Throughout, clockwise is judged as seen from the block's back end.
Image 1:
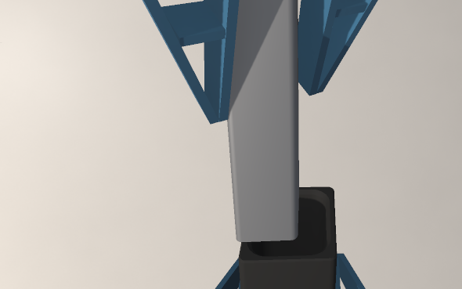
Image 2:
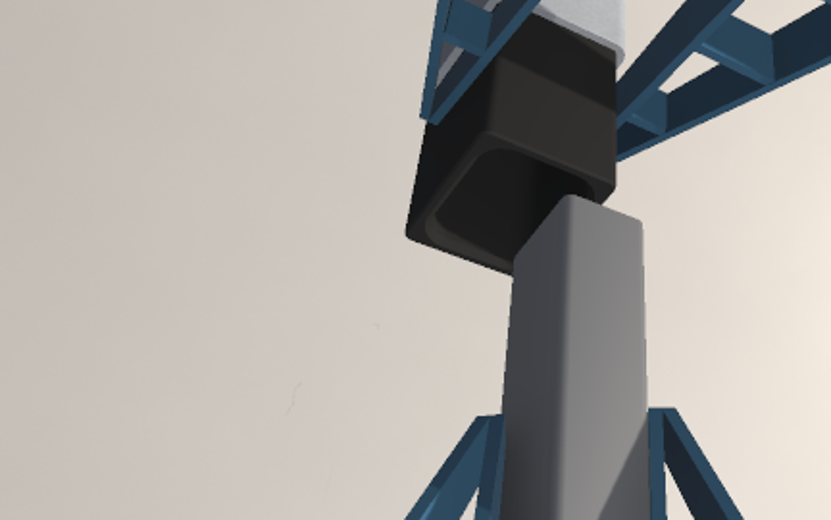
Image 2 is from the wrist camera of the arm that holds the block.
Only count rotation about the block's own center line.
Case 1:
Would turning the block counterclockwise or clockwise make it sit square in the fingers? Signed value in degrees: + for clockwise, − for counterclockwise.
-31

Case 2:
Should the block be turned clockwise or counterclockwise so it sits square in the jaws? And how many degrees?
counterclockwise, 31 degrees

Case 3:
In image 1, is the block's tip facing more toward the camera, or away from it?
away
